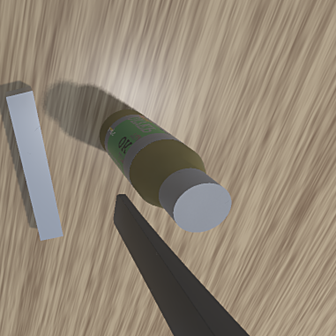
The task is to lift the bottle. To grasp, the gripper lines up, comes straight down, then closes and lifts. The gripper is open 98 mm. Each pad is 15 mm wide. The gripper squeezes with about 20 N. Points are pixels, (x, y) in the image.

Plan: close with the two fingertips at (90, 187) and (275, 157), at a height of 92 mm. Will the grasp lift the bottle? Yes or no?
Yes
